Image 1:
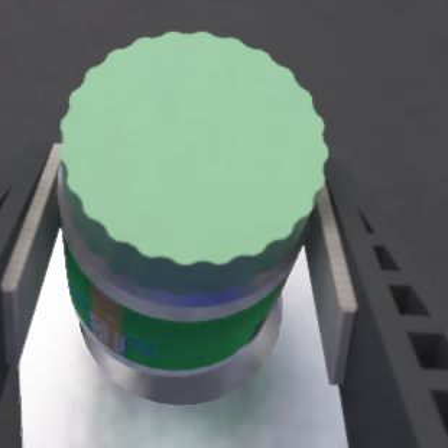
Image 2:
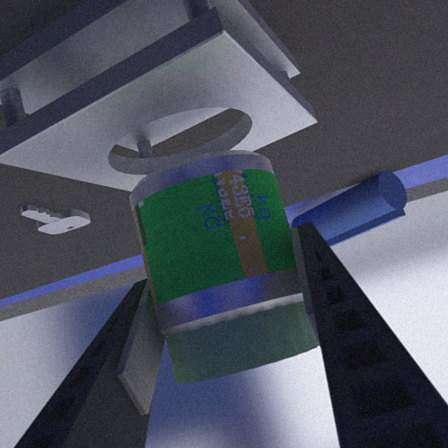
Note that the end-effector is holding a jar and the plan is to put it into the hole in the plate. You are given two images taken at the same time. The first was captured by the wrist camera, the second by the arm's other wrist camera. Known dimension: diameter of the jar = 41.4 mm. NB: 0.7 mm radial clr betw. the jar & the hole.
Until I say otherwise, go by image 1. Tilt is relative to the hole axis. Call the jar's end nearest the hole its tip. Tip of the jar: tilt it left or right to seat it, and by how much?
Right by 2°
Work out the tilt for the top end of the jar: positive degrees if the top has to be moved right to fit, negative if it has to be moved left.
-2°
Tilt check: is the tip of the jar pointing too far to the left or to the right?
left
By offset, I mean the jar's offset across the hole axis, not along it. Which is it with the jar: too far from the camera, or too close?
Too far from the camera, 1 mm.
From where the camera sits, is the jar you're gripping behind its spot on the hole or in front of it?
Behind
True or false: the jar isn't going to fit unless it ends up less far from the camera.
True
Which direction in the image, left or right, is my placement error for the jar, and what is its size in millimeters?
Left, 2 mm
